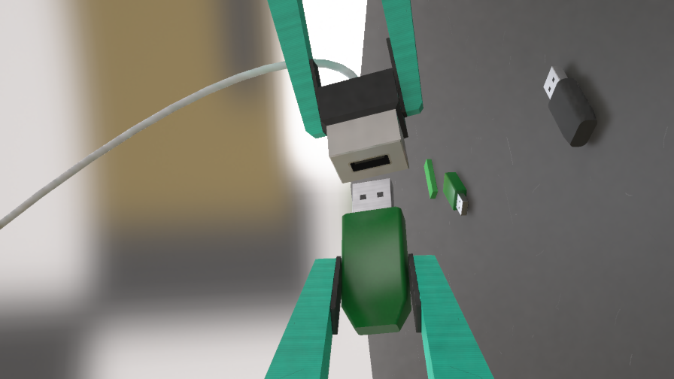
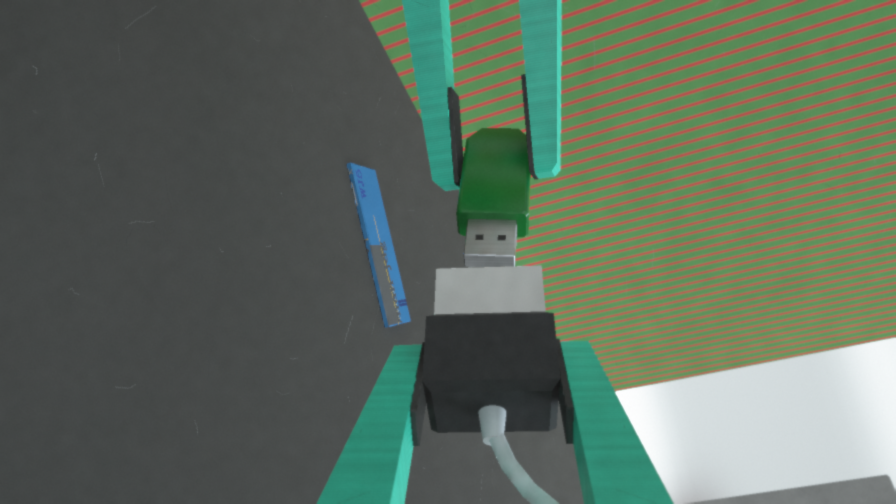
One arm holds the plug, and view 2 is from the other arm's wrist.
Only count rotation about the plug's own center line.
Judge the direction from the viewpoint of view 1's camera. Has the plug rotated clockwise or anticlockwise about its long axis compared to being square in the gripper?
anticlockwise
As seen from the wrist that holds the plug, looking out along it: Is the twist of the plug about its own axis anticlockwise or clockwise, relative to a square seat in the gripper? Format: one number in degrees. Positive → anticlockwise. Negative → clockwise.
11
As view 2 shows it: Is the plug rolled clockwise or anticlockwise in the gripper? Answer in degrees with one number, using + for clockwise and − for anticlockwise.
11
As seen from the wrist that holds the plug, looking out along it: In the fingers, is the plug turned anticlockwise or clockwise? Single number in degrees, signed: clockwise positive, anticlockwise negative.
-11
